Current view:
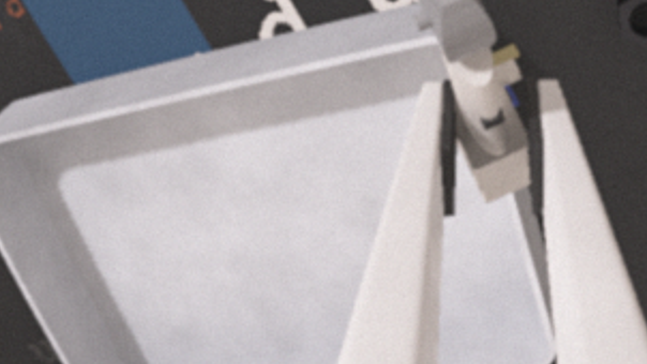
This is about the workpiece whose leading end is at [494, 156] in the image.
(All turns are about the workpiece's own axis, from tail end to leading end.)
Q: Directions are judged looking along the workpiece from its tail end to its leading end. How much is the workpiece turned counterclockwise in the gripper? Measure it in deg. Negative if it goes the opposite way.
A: 23

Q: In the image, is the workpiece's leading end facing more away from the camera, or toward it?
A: away

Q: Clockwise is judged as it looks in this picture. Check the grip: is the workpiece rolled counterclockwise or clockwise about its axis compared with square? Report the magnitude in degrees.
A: 23° counterclockwise
